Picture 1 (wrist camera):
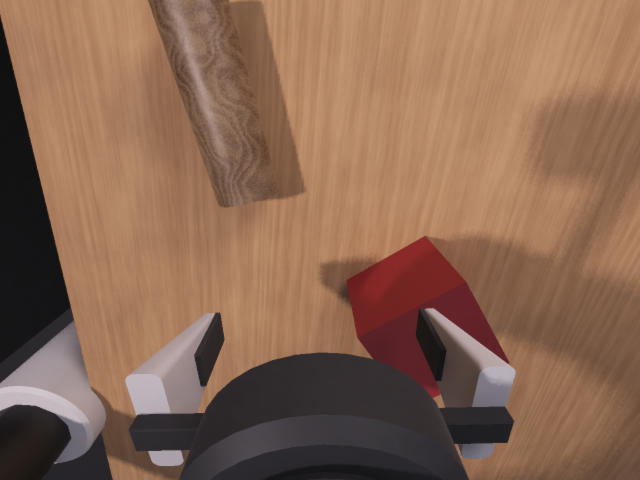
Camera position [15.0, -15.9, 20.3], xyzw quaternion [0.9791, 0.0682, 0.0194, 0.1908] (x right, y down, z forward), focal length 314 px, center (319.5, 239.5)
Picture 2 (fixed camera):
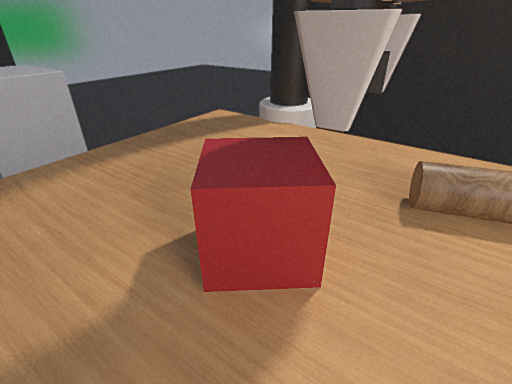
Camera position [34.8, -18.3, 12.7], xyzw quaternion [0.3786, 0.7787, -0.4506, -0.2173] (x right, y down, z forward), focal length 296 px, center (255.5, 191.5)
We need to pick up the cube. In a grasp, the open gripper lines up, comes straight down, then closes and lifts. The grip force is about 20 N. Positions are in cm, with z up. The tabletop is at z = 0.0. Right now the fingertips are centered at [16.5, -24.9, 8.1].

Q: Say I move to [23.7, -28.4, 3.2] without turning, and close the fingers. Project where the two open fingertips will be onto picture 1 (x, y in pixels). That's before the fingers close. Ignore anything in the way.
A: [350, 334] and [485, 331]

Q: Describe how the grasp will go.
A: It's held firmly, and lifts cleanly.

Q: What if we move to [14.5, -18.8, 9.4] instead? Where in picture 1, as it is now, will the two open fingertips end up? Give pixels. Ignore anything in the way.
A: [160, 200] and [418, 196]

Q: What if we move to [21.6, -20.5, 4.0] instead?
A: [339, 223] and [505, 220]

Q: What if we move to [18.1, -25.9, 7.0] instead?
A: [259, 331] and [435, 327]
